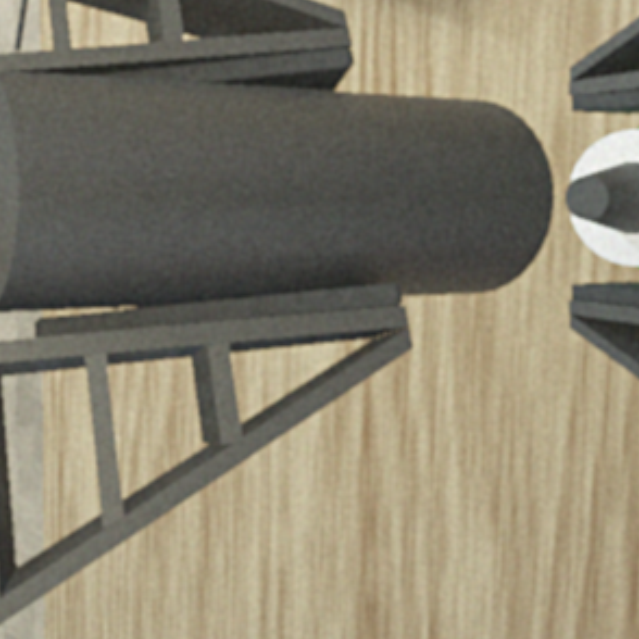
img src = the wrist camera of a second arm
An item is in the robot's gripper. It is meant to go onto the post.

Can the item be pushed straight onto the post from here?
Yes. It's lined up and straight, so slide it straight on.
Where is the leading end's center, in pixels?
[469, 196]
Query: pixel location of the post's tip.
[585, 197]
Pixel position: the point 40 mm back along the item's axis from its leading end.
[85, 192]
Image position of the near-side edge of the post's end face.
[607, 197]
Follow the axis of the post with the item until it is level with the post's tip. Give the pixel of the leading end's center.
[585, 196]
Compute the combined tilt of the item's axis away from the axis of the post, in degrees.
0°
